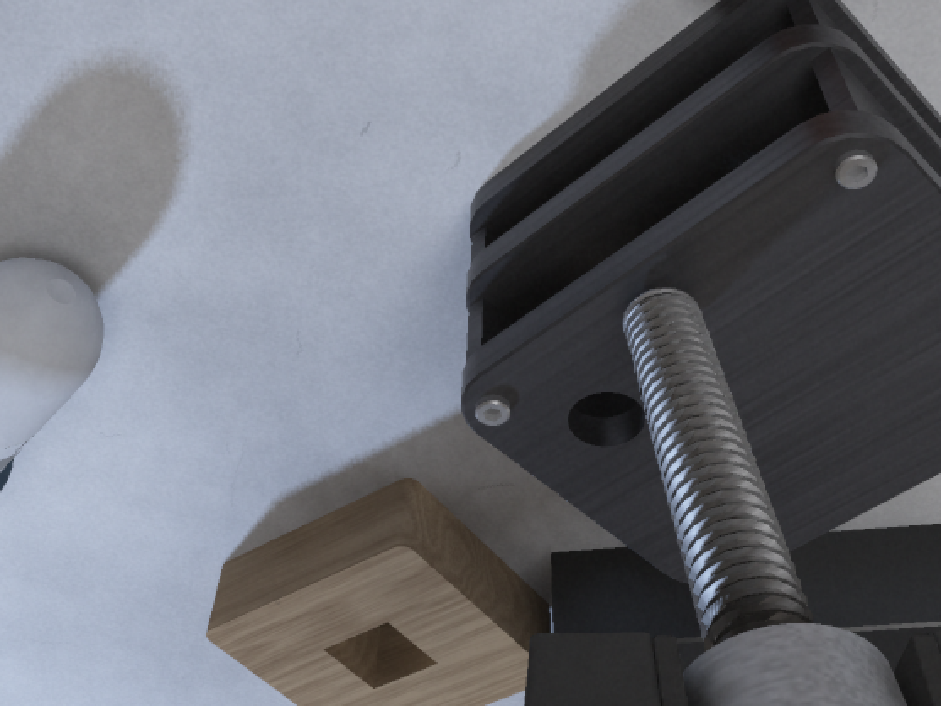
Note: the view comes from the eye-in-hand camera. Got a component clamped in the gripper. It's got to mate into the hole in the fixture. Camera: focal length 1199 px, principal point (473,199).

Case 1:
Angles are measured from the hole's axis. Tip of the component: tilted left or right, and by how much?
Left by 5°

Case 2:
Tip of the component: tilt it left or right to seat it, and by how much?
Right by 5°

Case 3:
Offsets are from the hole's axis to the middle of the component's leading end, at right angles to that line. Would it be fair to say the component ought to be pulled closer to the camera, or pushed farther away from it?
pushed

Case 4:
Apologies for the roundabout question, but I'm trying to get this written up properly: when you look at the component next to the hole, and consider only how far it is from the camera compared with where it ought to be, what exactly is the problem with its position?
It's too close to the camera

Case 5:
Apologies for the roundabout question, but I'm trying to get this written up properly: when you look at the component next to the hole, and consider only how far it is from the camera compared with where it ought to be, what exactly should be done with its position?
Move it farther from the camera

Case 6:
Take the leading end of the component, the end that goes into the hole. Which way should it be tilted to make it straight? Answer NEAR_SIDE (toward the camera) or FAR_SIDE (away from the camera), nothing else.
NEAR_SIDE

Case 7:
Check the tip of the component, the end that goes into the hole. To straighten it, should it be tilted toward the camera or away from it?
Toward the camera

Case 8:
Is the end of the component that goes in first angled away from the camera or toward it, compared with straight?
away

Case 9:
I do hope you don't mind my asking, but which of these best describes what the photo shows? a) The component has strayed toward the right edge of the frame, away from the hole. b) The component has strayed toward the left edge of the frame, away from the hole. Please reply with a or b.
a

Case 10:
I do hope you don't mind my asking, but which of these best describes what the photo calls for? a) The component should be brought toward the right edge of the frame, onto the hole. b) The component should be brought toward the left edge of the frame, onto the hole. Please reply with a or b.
b

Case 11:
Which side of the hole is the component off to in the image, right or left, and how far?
Right, 8 mm
